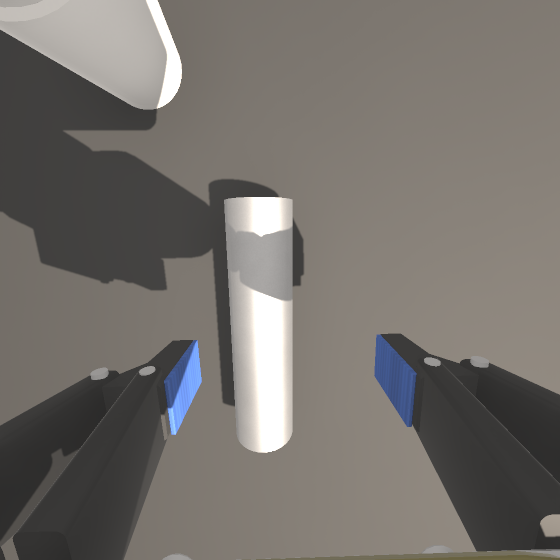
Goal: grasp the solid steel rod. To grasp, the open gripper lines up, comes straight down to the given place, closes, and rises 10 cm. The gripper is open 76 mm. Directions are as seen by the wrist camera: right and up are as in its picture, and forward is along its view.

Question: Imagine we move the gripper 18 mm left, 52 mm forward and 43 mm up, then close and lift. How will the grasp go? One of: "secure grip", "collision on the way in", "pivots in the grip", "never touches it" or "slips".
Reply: pivots in the grip

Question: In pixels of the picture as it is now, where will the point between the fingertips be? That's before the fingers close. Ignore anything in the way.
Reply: [257, 265]

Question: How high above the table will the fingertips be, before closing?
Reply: 13 mm

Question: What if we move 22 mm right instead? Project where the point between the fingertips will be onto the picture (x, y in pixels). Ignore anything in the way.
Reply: [339, 358]

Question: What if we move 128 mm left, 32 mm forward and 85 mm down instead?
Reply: [56, 493]

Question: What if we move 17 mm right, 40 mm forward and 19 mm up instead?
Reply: [314, 305]

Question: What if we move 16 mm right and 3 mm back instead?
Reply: [325, 360]

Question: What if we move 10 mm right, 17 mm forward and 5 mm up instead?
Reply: [307, 337]

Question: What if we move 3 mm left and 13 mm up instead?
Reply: [281, 328]

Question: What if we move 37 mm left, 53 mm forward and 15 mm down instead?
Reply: [226, 355]

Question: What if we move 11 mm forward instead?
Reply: [287, 351]
